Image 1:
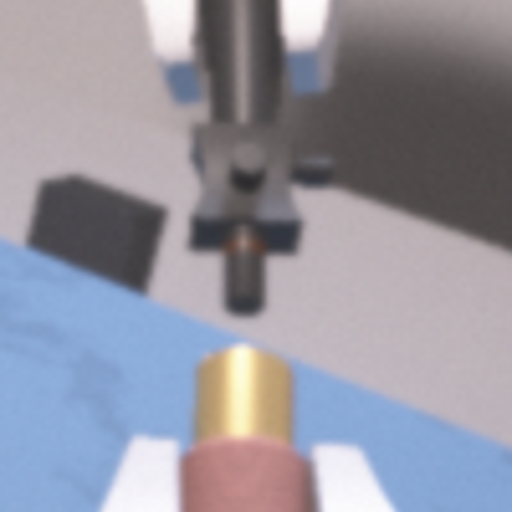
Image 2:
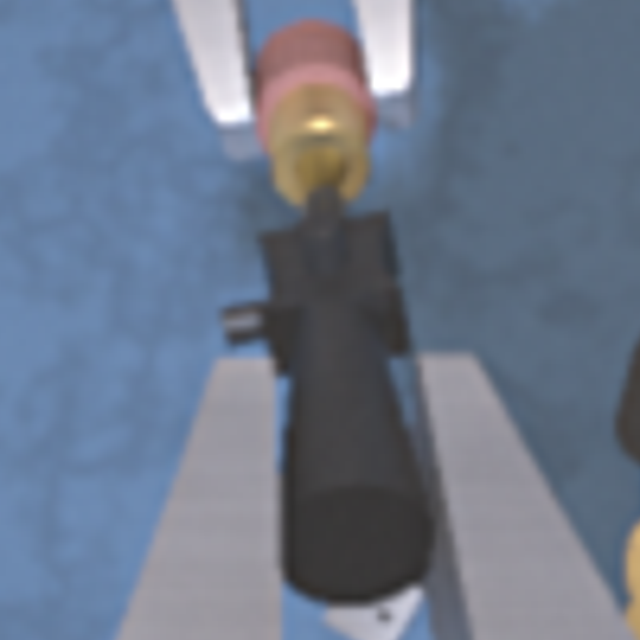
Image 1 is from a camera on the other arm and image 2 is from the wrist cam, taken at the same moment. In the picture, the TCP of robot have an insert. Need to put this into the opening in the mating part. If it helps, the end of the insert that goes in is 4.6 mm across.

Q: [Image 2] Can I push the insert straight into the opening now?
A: Yes. It's lined up and straight, so push it straight in.
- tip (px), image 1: (244,307)
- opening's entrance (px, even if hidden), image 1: (243,369)
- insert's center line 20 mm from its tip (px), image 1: (244,155)
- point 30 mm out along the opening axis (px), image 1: (244,136)
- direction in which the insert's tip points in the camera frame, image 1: [-0.06, 0.84, -0.54]
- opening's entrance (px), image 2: (321,169)
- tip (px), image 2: (324,206)
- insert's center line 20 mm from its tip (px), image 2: (335,322)
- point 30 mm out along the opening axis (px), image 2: (337,340)
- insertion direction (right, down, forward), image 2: [0.03, -0.49, 0.87]
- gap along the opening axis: 7 mm
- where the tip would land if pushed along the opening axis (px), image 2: (321,169)
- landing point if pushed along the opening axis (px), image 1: (243,369)

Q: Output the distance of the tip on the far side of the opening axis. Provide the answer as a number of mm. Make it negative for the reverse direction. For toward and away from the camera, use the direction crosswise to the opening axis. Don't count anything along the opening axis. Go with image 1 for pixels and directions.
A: 0
